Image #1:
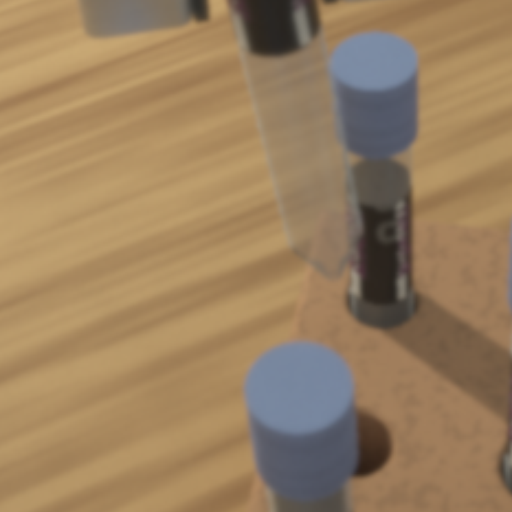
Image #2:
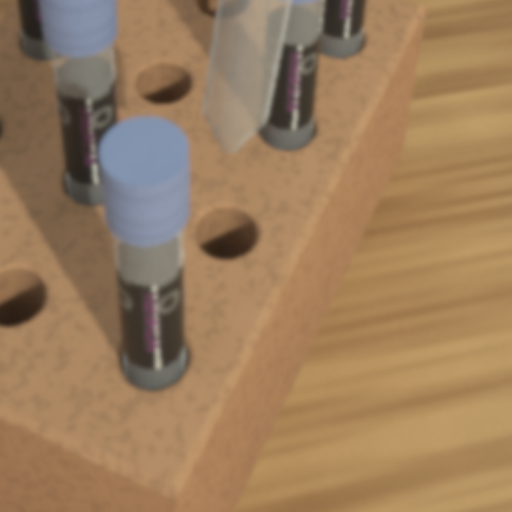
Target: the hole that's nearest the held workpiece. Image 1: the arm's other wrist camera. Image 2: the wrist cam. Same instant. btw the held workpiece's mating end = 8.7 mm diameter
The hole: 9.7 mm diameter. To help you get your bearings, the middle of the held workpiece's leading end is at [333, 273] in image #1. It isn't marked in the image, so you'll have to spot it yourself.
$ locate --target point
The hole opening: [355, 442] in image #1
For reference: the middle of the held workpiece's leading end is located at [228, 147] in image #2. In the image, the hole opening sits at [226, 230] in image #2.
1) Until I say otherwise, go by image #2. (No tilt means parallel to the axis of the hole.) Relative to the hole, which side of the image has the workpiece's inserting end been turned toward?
Left
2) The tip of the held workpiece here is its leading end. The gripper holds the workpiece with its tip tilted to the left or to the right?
The tip is tilted to the left.
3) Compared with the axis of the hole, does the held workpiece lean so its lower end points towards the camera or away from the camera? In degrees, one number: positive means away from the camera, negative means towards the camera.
0
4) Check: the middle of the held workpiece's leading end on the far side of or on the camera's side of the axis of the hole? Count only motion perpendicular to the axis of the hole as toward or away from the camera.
Camera's side
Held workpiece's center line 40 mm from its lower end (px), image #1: [277, 24]
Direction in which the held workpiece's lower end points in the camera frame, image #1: [0.18, 0.73, 0.66]
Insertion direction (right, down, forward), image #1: [0.08, 0.75, 0.65]
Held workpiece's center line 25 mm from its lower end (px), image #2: [251, 16]
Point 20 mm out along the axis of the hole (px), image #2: [228, 146]
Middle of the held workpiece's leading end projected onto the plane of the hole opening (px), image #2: [226, 262]
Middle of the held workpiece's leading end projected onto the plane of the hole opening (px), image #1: [342, 405]
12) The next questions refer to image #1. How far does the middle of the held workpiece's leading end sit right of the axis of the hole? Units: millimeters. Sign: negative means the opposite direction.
-1.3
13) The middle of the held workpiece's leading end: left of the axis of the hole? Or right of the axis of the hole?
Left
